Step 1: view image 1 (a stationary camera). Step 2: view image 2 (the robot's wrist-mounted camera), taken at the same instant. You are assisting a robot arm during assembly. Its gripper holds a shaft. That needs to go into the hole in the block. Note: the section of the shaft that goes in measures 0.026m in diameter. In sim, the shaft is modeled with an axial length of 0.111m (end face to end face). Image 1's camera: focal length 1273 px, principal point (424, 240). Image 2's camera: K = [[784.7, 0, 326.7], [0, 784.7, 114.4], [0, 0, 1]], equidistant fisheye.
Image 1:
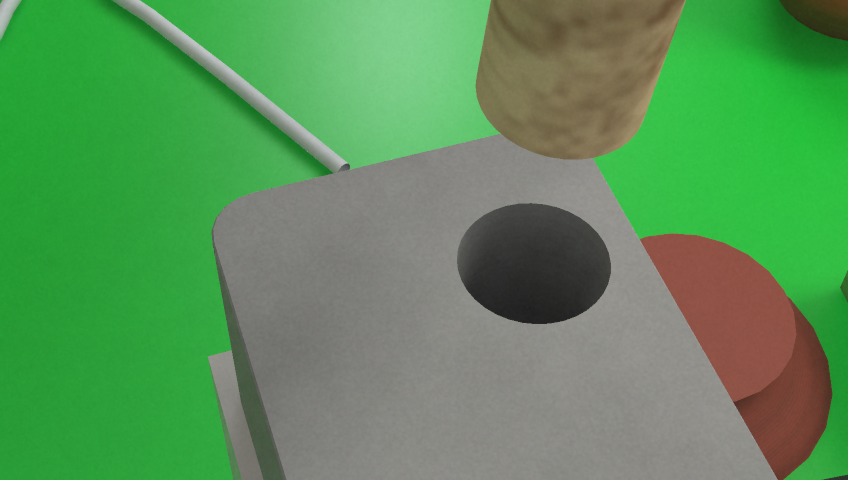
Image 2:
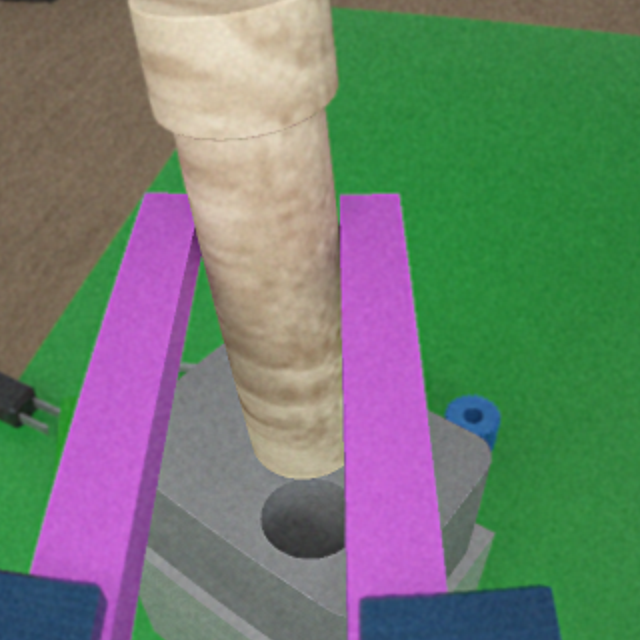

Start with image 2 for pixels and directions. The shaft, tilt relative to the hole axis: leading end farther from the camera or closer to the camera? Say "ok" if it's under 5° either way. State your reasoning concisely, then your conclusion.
If it were straight, the shaft would be seen about 37° from end-on
It's seen about 38° from end-on
Its top leans 38 - 37 = 1° farther from the camera, so its leading end points closer to the camera
Final answer: ok
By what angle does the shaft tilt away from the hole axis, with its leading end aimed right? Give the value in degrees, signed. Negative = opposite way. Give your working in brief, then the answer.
Leading end at (307, 439)
50 mm back along its center line: (277, 282)
If it were straight, that would be at (303, 282)
The difference has a component of 25.6 px left
At about 5.17 px/mm, that's 25.6 / 5.17 = 5.0 mm
Its top leans asin(5.0 / 50) = 6° that way, so its leading end points right
Final answer: +6
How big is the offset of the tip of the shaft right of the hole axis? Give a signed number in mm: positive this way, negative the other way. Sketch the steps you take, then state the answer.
Leading end at (307, 439), hole at (310, 517)
Gap along the axis ≈ 37.7 mm
Pushed straight in, it lands at (310, 521)
Its miss has a component of 0.3 px left
Scale that way ≈ 3.71 px/mm
Offset = 0.3 / 3.71 = 0.1 mm
Final answer: -0.1
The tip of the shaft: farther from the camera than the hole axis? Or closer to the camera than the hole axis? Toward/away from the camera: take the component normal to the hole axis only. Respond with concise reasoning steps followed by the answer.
Image 2: leading end at (307, 439), hole at (310, 517)
Image 1: leading end at (558, 102), hole at (533, 261)
Let g be the gap along the axis, d the offset away from image 2's camera, and s the offset to the right in image 2
s ≈ -0.1 mm
In image 2 it looks 18.8 mm out along the axis: 0.53 g + 0.85 d = 18.8
In image 1 it looks 24.5 mm out along the axis: 0.63 g - 0.72 d + 0.3 s = 24.5
Solving: g = 37.5 mm, d = -1.3 mm
Final answer: closer
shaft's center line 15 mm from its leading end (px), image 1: (577, 31)
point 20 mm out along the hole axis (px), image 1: (543, 184)
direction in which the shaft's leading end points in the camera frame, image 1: [-0.10, 0.59, 0.80]
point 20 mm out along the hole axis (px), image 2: (308, 477)
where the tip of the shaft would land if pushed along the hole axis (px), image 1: (537, 256)
